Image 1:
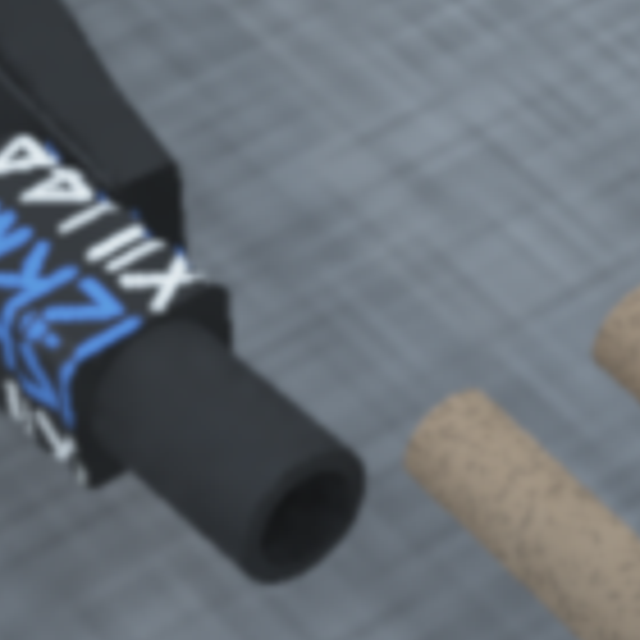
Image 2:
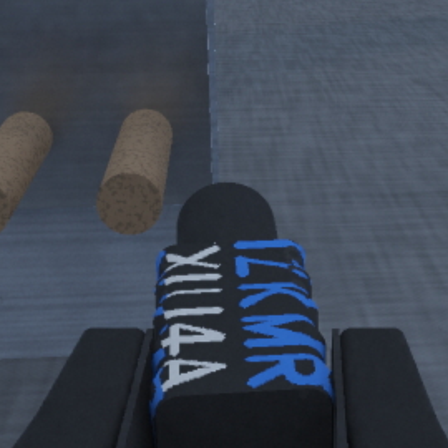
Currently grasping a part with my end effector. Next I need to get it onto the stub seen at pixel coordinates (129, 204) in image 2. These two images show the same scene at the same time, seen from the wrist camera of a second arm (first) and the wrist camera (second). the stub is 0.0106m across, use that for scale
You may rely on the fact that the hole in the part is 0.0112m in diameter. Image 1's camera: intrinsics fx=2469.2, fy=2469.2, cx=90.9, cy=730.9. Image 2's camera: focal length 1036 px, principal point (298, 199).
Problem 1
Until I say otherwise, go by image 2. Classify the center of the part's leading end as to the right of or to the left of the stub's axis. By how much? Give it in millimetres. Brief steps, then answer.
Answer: Leading end at (226, 226), stub at (129, 204)
Gap along the axis ≈ 1.9 mm
Pushed straight on, it lands at (225, 222)
Its miss has a component of 98.0 px to the right
Scale that way ≈ 6.12 px/mm
Offset = 98.0 / 6.12 = 16.0 mm
So: 16.0 mm right
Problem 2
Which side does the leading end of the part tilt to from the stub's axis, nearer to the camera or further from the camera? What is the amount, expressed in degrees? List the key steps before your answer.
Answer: Leading end at (226, 226)
50 mm back along its center line: (241, 405)
If it were straight, that would be at (231, 365)
The difference has a component of 40.3 px further from the camera
At about 7.59 px/mm, that's 40.3 / 7.59 = 5.3 mm
Its tail end leans asin(5.3 / 50) = 6° that way, so its leading end points nearer to the camera
So: 6 degrees nearer
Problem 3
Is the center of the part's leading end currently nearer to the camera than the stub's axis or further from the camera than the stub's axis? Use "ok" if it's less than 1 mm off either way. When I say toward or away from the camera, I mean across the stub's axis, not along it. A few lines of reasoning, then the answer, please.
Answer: Image 2: leading end at (226, 226), stub at (129, 204)
Image 1: leading end at (305, 518), stub at (445, 433)
Let g be the gap along the axis, d the offset away from image 2's camera, and s the offset to the right in image 2
s ≈ 16.0 mm
In image 2 it looks -0.1 mm out along the axis: 0.32 g + 0.94 d - 0.14 s = -0.1
In image 1 it looks 4.1 mm out along the axis: 0.89 g - 0.42 d + 0.19 s = 4.1
Solving: g = 2.0 mm, d = 1.6 mm
So: further
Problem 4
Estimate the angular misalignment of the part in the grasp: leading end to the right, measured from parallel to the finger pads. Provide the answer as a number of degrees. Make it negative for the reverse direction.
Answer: -6
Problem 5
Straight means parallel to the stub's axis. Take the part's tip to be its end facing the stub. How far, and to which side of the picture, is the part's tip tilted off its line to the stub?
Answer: 2° to the left
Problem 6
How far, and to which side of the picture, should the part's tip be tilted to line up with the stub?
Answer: 2° to the right
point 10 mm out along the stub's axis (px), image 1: (381, 372)
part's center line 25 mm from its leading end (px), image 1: (152, 387)
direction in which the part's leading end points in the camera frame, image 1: [0.59, 0.59, -0.55]
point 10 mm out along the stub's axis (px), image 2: (124, 224)
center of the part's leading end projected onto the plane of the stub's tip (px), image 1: (318, 531)
